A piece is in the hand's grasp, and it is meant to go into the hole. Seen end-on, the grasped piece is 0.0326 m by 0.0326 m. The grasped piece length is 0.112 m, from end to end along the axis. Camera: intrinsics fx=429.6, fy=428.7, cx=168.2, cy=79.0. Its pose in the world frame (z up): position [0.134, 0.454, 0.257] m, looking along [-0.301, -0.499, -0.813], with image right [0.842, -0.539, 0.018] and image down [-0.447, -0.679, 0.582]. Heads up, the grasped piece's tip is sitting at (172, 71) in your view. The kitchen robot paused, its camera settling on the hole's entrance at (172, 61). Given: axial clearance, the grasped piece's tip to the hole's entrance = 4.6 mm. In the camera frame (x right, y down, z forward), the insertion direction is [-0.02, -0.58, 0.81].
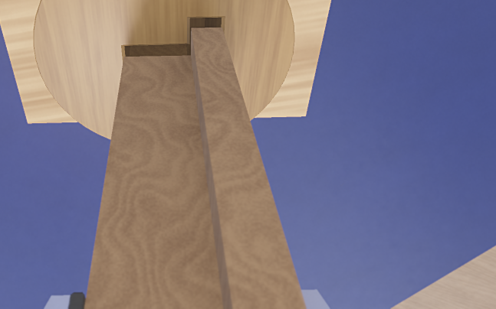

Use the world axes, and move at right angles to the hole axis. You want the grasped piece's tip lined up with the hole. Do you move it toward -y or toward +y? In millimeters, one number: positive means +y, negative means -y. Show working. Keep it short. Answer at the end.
Move to the right ≈ 0.2 mm, along [0.86, -0.50, 0.00]
Move further from the camera ≈ -1.0 mm, along [-0.50, -0.86, 0.00]
y: 0.2 × -0.5 + -1.0 × -0.86 = 0.8 mm
So: +0.8
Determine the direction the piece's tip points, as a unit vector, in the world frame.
[-0.04, -0.07, -1.00]
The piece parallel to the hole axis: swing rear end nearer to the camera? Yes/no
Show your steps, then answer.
If it were straight, the piece would be seen about 35° from end-on
It's seen about 30° from end-on
Its rear end leans 35 - 30 = 5° nearer to the camera, so its tip points further from the camera
So: no
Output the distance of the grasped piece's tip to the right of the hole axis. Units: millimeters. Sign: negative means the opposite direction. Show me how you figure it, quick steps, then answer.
Tip at (172, 71), hole at (172, 61)
Gap along the axis ≈ 4.6 mm
Pushed straight in, it lands at (172, 64)
Its miss has a component of 0.6 px to the left
Scale that way ≈ 2.84 px/mm
Offset = 0.6 / 2.84 = 0.2 mm
So: -0.2
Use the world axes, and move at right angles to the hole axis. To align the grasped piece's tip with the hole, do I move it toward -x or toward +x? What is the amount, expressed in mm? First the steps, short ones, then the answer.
Move to the right ≈ 0.2 mm, along [0.86, -0.50, 0.00]
Move further from the camera ≈ -1.0 mm, along [-0.50, -0.86, 0.00]
x: 0.2 × 0.86 + -1.0 × -0.5 = 0.7 mm
So: +x, 0.7 mm
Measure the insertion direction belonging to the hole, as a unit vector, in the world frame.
[0.00, 0.00, -1.00]
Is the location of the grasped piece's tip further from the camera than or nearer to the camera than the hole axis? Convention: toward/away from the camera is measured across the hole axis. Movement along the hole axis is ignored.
further
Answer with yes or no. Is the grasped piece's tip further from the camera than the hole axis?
yes
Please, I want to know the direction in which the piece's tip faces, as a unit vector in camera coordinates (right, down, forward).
[-0.02, -0.51, 0.86]
